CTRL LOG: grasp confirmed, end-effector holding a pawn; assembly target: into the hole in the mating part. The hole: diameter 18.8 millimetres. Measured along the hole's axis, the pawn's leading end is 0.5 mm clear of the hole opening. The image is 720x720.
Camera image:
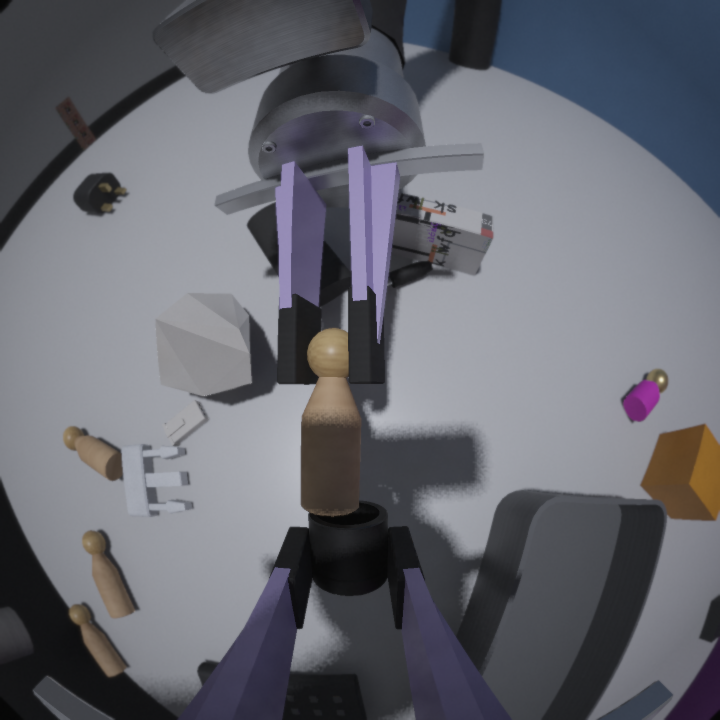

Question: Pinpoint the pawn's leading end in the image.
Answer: (329, 506)
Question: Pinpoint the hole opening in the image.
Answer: (347, 512)
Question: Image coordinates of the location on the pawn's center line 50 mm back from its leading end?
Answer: (334, 345)
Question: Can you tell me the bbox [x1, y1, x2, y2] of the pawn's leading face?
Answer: [302, 497, 357, 516]
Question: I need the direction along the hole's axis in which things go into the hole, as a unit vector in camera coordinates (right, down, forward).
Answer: [0.01, 0.99, -0.12]
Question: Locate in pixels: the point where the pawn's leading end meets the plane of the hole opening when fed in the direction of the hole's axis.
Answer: (329, 507)
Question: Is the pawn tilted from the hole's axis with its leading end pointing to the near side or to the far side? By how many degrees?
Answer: near side, 1°
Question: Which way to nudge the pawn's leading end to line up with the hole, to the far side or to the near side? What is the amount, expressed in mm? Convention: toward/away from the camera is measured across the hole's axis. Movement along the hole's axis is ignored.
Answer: near side, 4.3 mm
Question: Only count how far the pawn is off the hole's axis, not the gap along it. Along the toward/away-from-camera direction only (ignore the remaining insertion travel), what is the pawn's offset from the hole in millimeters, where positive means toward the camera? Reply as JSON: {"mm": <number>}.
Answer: {"mm": -4.3}
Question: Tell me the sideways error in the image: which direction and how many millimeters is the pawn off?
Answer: Left, 5.4 mm
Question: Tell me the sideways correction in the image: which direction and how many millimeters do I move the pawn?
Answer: Right, 5.4 mm
